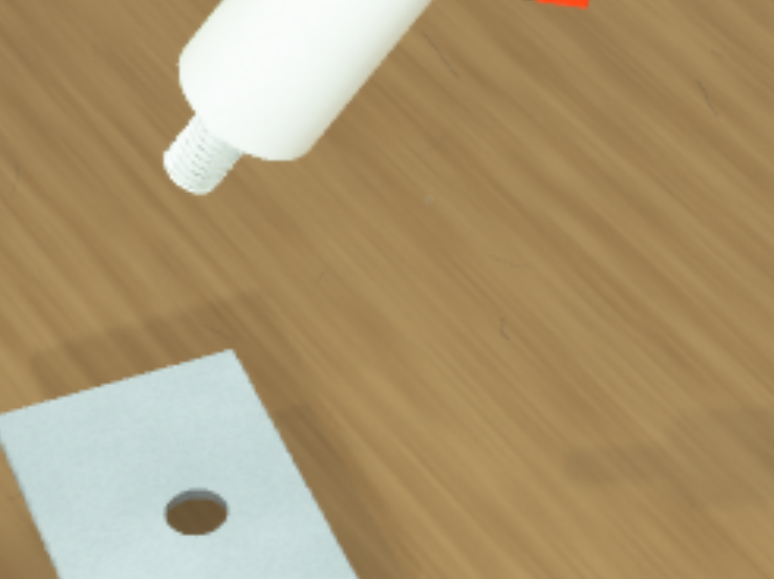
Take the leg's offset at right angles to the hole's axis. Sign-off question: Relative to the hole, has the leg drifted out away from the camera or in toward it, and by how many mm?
Out away from the camera, 7.1 mm
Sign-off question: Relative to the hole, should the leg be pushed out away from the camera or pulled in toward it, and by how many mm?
In toward the camera, 7.1 mm
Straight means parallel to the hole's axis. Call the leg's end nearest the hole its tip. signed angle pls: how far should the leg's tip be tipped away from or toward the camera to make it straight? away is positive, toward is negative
-9°
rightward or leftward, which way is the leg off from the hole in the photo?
rightward
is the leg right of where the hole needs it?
yes
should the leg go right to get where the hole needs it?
no
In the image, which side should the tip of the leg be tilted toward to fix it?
Right
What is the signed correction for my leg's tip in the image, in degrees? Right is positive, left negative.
32°
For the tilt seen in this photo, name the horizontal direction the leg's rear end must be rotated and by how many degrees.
Left, 32°
